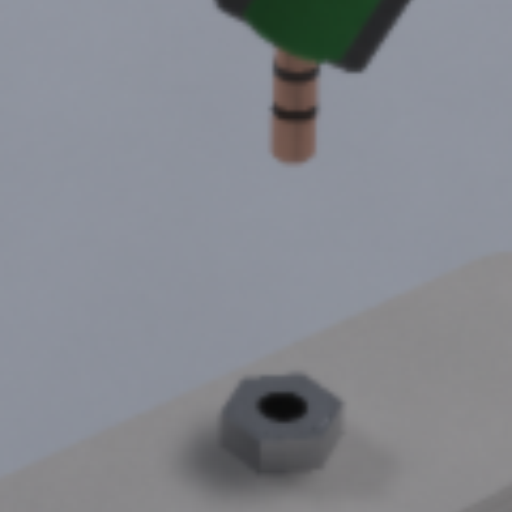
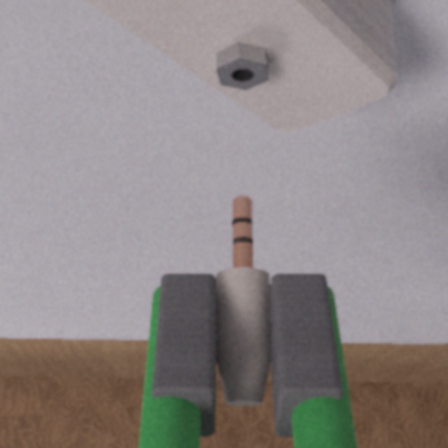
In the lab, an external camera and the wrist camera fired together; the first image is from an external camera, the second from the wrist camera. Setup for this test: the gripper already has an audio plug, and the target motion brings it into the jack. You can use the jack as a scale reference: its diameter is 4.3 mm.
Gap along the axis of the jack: 24 mm
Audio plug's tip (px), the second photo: (242, 198)
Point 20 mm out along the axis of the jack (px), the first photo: (290, 203)
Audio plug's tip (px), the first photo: (292, 156)
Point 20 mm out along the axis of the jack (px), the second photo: (243, 175)
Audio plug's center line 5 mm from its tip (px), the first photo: (295, 101)
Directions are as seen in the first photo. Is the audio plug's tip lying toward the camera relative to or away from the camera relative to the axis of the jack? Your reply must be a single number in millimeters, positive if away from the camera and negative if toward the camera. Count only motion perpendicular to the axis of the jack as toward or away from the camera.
0
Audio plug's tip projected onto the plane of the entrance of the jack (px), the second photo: (241, 74)
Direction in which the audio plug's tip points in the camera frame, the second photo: [0.01, -0.96, 0.28]
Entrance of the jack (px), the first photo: (282, 407)
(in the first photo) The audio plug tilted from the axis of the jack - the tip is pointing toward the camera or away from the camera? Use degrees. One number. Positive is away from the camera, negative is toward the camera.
0
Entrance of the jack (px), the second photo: (242, 74)
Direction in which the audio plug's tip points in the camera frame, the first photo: [-0.05, 0.85, 0.52]
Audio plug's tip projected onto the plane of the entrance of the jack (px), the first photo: (282, 405)
